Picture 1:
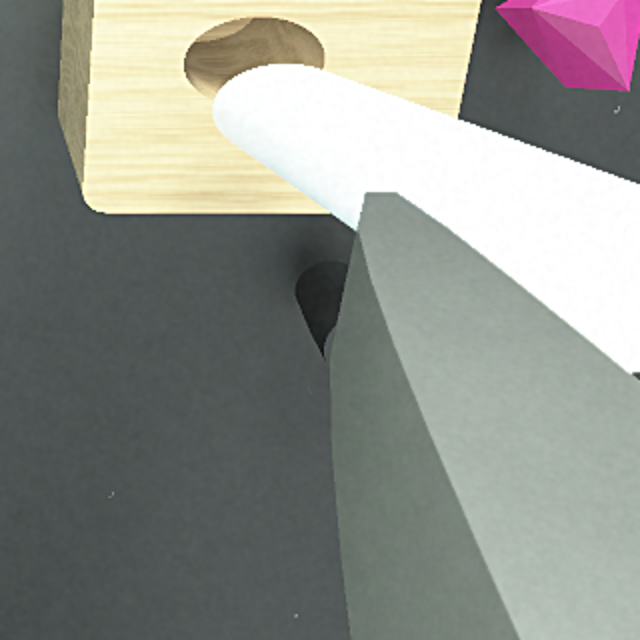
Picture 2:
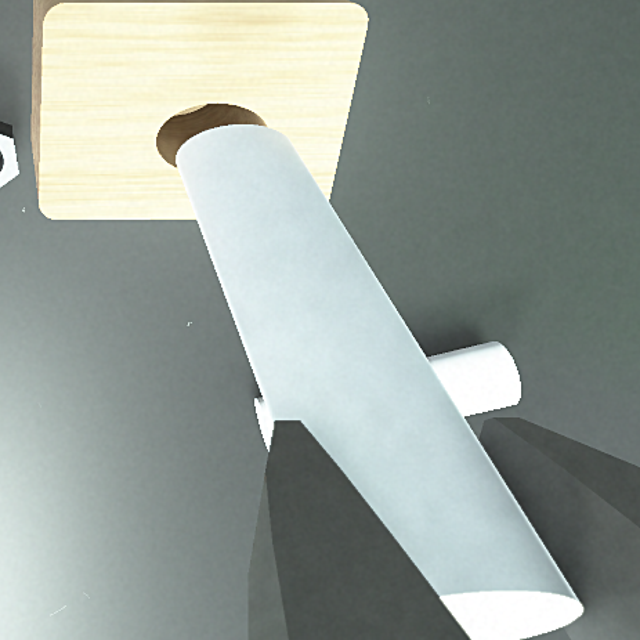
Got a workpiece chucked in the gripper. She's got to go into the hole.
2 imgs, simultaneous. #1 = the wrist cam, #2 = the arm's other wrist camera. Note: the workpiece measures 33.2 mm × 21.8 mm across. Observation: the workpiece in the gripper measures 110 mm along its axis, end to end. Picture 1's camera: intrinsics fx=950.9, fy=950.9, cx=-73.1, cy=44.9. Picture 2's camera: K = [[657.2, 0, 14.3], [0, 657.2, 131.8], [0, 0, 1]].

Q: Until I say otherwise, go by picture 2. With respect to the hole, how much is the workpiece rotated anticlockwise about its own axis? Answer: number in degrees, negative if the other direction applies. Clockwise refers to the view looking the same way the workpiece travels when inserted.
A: 0

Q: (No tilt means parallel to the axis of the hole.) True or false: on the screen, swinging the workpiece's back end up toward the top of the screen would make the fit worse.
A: False

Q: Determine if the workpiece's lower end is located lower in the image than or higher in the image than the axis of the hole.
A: Higher

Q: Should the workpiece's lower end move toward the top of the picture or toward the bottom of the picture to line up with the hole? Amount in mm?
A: 4.2 mm down

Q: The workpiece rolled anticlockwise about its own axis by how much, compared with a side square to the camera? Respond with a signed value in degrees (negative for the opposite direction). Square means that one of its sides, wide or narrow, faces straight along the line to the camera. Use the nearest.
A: -31

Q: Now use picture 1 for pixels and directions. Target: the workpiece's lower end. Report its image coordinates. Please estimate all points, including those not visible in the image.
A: (283, 110)

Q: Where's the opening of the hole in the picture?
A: (254, 62)

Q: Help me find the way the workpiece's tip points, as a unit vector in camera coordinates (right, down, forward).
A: [0.01, -0.12, 0.99]

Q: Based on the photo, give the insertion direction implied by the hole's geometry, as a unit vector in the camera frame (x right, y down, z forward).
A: [0.00, -0.33, 0.94]

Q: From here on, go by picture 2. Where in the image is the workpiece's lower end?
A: (234, 155)

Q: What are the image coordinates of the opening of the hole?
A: (212, 139)

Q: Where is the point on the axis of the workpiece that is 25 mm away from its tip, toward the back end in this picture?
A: (264, 216)

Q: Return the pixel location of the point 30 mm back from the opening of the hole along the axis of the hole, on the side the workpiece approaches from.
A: (246, 184)

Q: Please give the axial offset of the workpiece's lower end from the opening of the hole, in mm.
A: 20.9

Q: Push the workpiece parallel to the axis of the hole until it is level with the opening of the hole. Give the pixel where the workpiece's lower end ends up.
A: (212, 127)

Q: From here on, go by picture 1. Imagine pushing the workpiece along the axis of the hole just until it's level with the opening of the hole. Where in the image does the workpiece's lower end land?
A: (255, 77)

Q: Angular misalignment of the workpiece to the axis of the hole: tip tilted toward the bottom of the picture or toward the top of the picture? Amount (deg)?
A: 12° down

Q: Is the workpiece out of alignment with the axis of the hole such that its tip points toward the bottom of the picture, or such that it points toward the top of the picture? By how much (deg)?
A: 12° down
